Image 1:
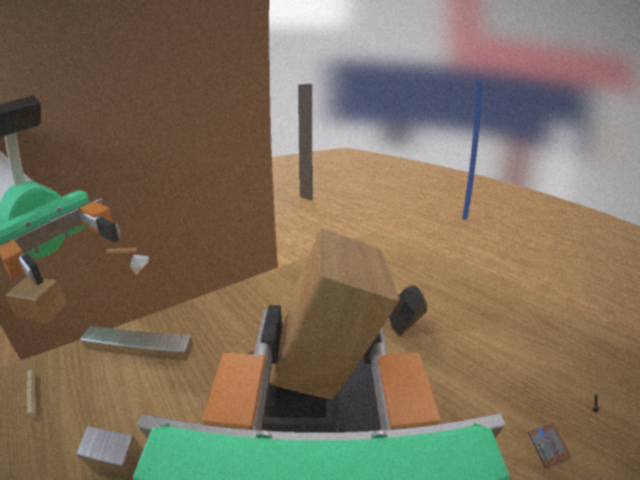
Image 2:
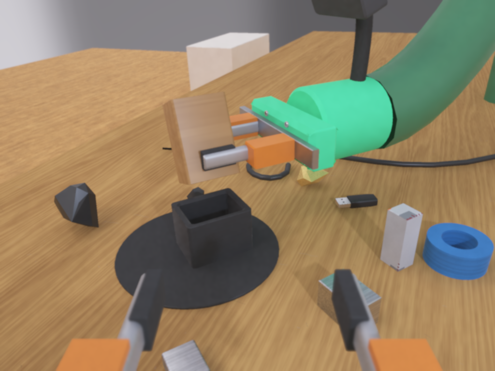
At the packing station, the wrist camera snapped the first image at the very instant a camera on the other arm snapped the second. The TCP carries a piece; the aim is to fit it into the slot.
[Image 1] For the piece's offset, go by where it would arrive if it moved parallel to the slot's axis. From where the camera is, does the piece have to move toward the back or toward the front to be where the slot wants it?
back

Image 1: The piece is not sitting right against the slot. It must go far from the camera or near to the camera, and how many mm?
Far from the camera, by 3.0 mm.

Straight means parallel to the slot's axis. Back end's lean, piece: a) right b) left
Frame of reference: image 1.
a

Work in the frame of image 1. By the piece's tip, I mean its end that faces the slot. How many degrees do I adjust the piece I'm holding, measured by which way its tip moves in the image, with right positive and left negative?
21°

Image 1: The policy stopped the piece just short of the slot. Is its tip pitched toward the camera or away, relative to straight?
Its tip is pitched away from the camera.

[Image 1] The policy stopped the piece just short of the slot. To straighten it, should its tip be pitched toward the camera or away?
Its tip should be pitched toward the camera.

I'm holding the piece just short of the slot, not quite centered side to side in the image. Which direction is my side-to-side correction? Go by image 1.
Leftward.

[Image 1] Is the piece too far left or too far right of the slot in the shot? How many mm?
Right, 4.2 mm

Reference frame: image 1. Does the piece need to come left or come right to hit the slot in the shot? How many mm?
Left, 4.2 mm
